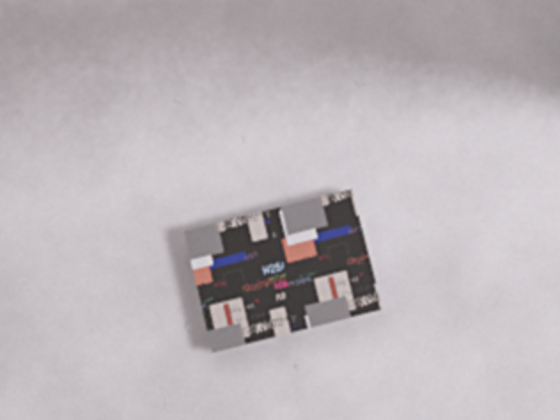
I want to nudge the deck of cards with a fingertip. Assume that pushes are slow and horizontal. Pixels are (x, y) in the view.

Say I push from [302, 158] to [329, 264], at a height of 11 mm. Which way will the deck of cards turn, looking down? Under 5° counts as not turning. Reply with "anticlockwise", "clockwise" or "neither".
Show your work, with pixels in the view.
In the view, it goes mostly down.
The center of mass is at [283, 270].
The push's line passes right of the center of mass.
Pushing down, right of the center of mass, turns it clockwise.
Answer: clockwise
